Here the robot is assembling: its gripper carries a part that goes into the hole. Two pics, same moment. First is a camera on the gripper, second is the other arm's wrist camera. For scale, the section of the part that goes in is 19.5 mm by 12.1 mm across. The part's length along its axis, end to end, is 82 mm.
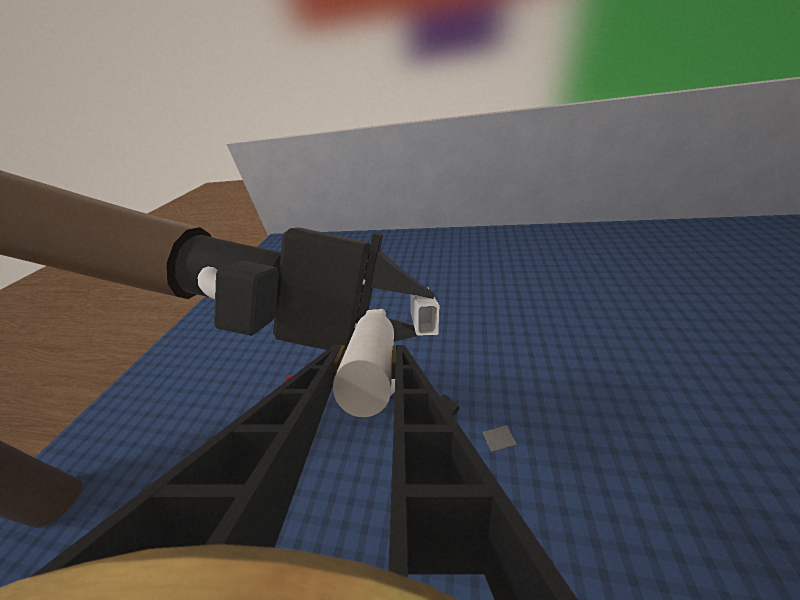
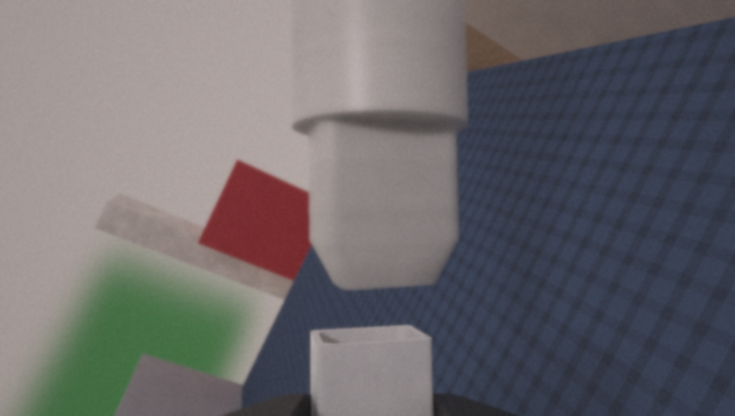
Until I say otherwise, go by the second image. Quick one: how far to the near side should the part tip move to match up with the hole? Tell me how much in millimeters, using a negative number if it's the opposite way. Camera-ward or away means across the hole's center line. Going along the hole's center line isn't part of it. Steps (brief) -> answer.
The second image: tip at [383, 282], hole at [368, 334]
The first image: tip at [377, 320], hole at [427, 319]
Let g be the gap along the axis, d the offset away from the second image's camera, and s the offset to the right in the second image
s ≈ 2.8 mm
In the second image it looks 7.0 mm out along the axis: 0.98 g + 0.2 d = 7.0
In the first image it looks -30.9 mm across the axis (right is positive): 0.82 d - 0.57 s = -30.9
Solving: g = 14.4 mm, d = -35.7 mm
Final answer: -35.7
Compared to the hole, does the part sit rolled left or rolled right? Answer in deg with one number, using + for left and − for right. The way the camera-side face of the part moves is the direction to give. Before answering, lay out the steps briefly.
Across its tip, its midline runs from [337, 285] to [426, 280]
Matched to the hole, that would run from [337, 285] to [428, 280]
So it's rolled about 4° right
Final answer: -4
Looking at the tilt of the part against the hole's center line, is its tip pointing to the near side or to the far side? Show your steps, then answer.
If it were straight, the part would be seen about 85° from end-on
It's seen about 82° from end-on
Its tail end leans 85 - 82 = 3° to the near side, so its tip points to the far side
Final answer: far side
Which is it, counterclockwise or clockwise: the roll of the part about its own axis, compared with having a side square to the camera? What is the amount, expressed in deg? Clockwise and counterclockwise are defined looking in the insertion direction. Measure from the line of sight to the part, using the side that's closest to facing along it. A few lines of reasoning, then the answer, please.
Across its tip, its midline runs from [337, 285] to [426, 280]
Square to the camera, that would run from [336, 283] to [430, 282]
So it's rolled about 18° counterclockwise
Final answer: 18 degrees counterclockwise
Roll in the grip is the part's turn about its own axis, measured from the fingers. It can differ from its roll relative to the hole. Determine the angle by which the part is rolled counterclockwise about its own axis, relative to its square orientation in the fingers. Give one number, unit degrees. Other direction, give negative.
4
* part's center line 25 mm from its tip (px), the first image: [374, 334]
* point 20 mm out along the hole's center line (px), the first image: [431, 330]
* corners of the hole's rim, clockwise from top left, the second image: [317, 331], [405, 326], [423, 338], [324, 344]
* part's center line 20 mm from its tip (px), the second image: [380, 142]
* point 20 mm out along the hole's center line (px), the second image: [366, 241]
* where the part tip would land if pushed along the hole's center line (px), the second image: [385, 386]
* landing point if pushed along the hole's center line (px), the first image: [378, 314]
